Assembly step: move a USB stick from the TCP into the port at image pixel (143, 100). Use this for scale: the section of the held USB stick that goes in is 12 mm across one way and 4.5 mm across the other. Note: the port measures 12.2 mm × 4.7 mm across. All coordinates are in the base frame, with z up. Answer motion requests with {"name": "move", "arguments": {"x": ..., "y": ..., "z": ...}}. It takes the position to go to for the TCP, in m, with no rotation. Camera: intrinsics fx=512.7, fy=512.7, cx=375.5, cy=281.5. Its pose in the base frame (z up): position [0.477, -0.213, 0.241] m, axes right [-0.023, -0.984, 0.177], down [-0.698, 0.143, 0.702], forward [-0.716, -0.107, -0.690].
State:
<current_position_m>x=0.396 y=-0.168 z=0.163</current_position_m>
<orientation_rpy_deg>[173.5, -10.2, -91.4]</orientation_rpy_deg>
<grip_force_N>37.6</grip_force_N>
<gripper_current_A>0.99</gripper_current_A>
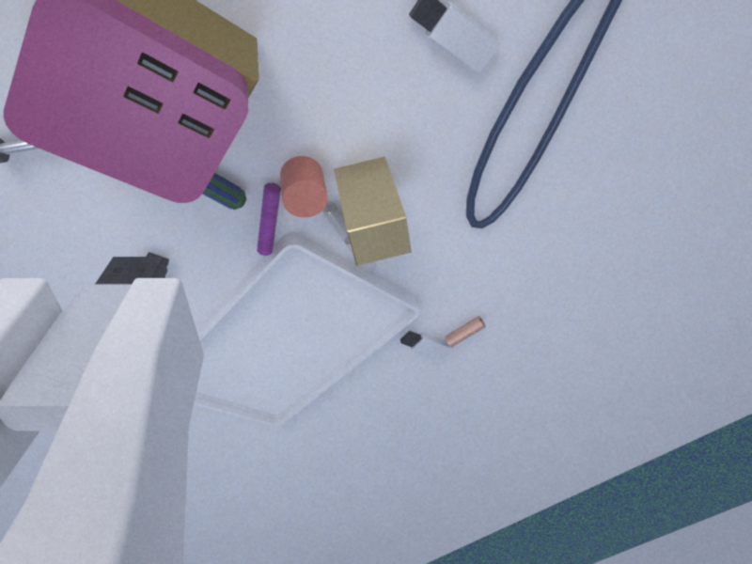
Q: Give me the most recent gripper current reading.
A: 0.99 A
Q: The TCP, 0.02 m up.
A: {"name": "move", "arguments": {"x": 0.396, "y": -0.168, "z": 0.183}}
